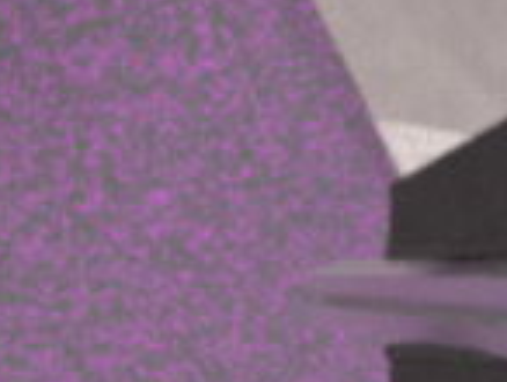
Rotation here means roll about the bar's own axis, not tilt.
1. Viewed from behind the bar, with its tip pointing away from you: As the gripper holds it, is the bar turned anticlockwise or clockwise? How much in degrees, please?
Anticlockwise, 14.7°
